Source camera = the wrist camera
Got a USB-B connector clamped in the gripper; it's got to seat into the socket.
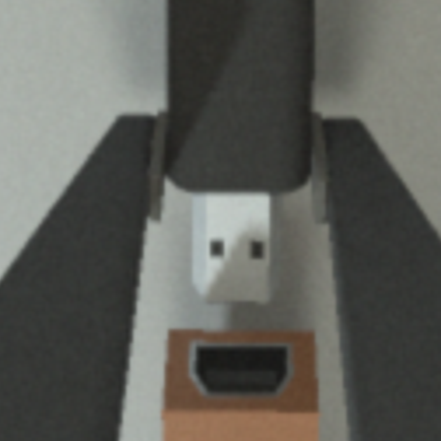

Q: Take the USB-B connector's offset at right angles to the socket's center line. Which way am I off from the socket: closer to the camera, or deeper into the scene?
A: Deeper into the scene.
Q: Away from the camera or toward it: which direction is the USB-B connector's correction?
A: Toward the camera.
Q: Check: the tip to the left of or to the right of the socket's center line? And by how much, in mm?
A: Left, 0.5 mm
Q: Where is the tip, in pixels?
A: (236, 282)
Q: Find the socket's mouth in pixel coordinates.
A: (241, 369)
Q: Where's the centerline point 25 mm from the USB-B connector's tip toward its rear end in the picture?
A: (240, 33)
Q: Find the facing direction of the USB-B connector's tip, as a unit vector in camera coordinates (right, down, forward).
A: [-0.01, 0.89, 0.45]
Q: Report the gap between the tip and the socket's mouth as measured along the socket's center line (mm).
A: 6.4 mm
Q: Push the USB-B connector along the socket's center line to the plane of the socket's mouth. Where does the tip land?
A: (235, 341)
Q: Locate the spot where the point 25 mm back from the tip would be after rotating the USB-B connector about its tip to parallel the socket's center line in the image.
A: (240, 32)
